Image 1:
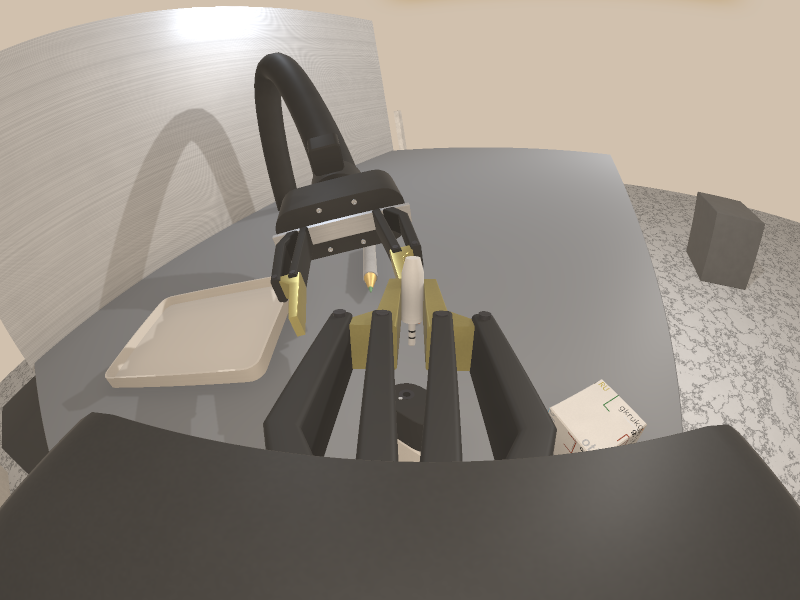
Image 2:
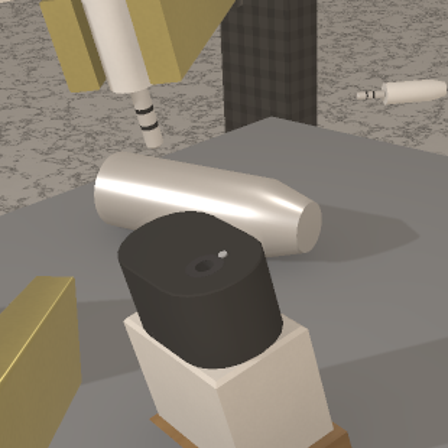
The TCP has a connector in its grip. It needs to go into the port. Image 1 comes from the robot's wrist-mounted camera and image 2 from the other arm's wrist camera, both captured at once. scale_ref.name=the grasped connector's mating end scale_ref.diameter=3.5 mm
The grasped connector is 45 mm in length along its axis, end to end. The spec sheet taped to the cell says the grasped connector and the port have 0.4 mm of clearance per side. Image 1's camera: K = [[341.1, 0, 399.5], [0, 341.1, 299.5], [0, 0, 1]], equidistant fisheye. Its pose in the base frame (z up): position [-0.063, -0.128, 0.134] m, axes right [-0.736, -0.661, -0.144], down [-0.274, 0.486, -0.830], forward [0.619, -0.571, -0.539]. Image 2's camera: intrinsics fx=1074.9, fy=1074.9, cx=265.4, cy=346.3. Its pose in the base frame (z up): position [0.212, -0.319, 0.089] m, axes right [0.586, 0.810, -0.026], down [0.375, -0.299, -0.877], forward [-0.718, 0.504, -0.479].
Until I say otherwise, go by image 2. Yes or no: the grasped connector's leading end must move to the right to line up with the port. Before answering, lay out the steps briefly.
Tip at (155, 145), port at (204, 266)
Gap along the axis ≈ 30.3 mm
Pushed straight in, it lands at (195, 271)
Its miss has a component of 9.8 px to the left
Scale that way ≈ 4.67 px/mm
Offset = 9.8 / 4.67 = 2.1 mm
=> yes

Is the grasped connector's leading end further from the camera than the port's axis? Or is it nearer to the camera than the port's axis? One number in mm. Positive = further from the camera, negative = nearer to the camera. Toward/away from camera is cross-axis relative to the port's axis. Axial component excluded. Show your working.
Image 2: tip at (155, 145), port at (204, 266)
Image 1: tip at (411, 344), port at (406, 394)
Let g be the gap along the axis, d the offset away from image 2's camera, and s the offset to the right in image 2
s ≈ -2.1 mm
In image 2 it looks 25.5 mm out along the axis: 0.86 g + 0.52 d = 25.5
In image 1 it looks 24.8 mm out along the axis: 0.78 g - 0.56 d - 0.26 s = 24.8
Solving: g = 30.3 mm, d = -1.1 mm
=> -1.1

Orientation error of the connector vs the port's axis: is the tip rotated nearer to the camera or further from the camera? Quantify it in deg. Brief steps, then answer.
Tip at (155, 145)
20 mm back along its center line: (126, 50)
If it were straight, that would be at (125, 50)
The difference has a component of 1.1 px nearer to the camera
At about 1.85 px/mm, that's 1.1 / 1.85 = 0.6 mm
Its tail end leans asin(0.6 / 20) = 2° that way, so its tip points further from the camera
=> 2 degrees further
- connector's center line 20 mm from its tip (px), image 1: (412, 308)
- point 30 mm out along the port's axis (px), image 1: (408, 347)
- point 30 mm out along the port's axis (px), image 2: (165, 141)
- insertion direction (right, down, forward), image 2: [0.22, 0.78, 0.59]
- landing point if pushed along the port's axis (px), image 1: (409, 392)
